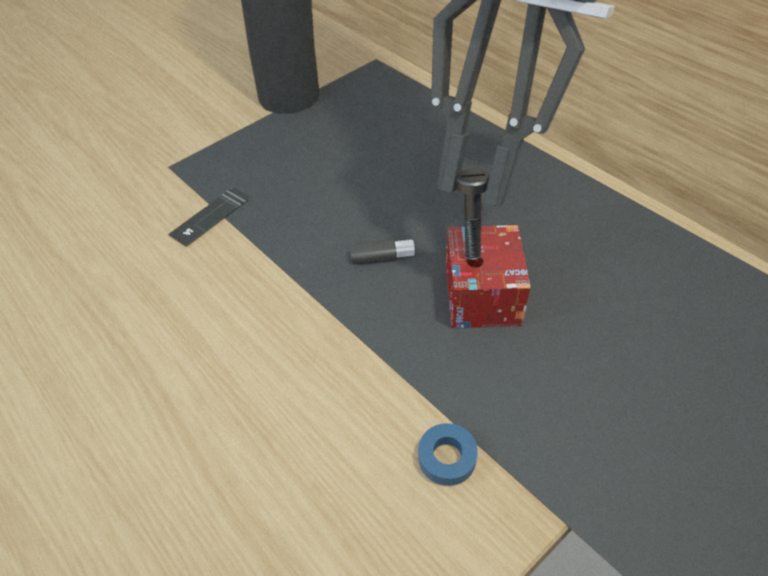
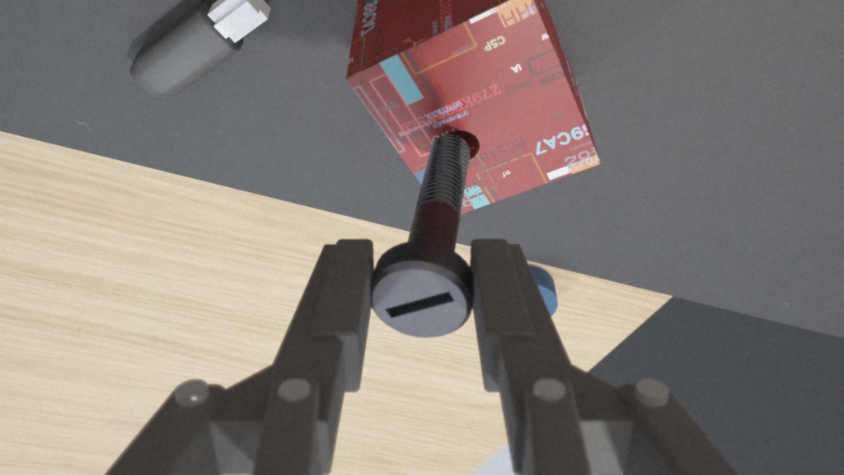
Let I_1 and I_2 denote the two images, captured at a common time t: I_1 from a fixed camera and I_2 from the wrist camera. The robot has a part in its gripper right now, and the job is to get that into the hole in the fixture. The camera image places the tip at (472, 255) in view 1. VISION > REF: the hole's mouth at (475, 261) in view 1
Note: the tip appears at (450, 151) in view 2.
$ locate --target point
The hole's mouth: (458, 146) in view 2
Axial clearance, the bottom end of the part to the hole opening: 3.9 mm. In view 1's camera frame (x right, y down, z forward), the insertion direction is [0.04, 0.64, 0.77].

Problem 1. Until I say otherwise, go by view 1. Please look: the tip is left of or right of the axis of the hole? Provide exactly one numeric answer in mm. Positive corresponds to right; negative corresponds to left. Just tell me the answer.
-2
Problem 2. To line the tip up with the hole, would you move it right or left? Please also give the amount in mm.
Right, 2 mm
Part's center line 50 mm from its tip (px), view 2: (428, 260)
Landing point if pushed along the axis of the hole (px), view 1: (472, 258)
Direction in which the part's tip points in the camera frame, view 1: [0.09, 0.78, 0.62]
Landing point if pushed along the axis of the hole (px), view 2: (450, 142)
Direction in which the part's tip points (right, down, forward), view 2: [0.14, -0.62, 0.78]
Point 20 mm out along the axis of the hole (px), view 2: (461, 192)
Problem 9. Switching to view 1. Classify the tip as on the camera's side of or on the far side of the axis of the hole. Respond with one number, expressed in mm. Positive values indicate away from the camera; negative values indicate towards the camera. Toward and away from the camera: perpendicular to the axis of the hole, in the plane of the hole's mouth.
2
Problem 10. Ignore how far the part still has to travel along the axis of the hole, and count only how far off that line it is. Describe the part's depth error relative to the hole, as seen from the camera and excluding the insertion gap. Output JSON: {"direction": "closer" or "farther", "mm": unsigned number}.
{"direction": "farther", "mm": 2}
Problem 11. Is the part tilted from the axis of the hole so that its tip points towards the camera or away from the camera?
Towards
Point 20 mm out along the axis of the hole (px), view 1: (477, 242)
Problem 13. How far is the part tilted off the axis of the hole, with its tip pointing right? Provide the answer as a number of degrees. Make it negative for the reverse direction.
5
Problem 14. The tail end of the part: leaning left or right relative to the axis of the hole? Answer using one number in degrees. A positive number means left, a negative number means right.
5
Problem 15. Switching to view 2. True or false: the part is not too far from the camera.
True
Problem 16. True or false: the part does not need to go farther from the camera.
False
